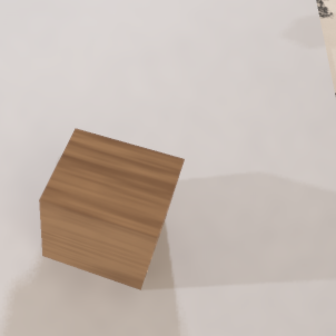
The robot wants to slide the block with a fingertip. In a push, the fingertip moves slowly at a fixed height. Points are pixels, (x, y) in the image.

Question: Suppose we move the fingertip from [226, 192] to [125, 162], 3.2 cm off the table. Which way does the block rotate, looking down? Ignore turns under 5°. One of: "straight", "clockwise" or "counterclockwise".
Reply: counterclockwise

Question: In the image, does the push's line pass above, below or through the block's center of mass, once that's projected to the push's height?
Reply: Above it

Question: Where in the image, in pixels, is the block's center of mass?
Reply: [108, 210]
